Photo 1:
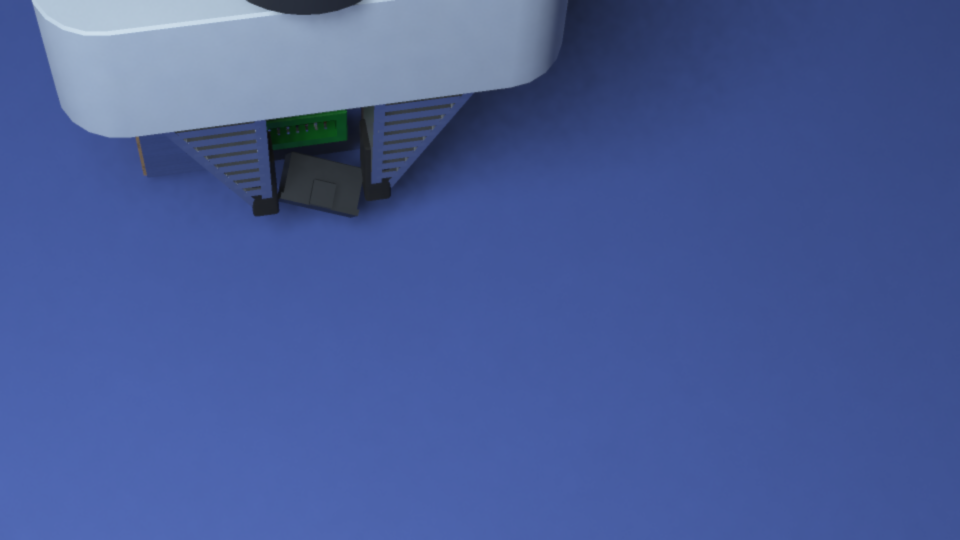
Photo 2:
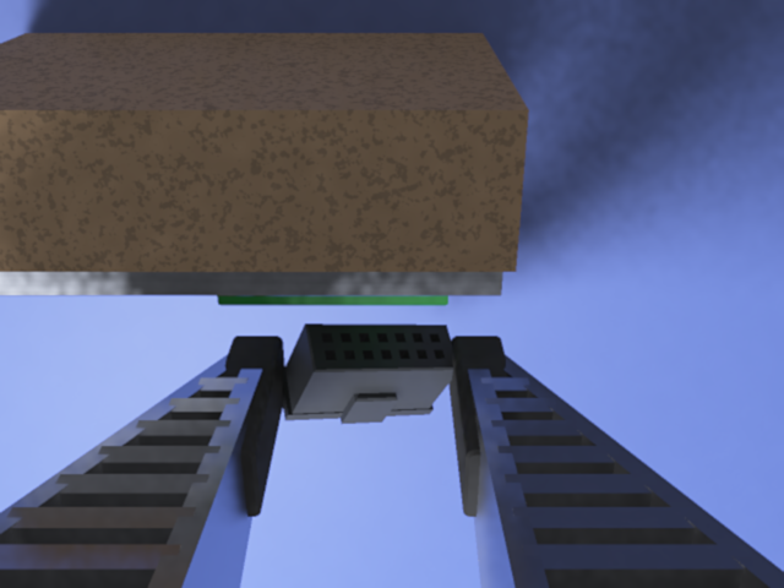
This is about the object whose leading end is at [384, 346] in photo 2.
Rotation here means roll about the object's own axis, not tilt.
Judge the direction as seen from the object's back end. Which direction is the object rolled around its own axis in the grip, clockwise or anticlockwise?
Clockwise
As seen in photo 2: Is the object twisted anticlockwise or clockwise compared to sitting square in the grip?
Anticlockwise
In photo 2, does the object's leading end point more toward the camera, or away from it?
Toward
